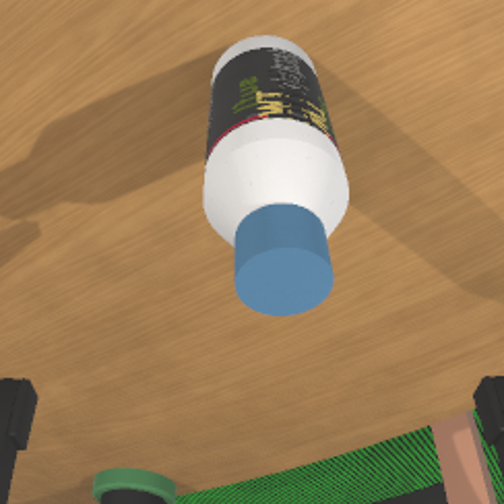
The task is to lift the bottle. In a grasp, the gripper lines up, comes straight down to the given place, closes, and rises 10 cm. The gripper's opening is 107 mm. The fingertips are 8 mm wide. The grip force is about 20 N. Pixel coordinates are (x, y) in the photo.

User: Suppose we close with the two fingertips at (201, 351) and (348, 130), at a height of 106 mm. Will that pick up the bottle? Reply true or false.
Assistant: true
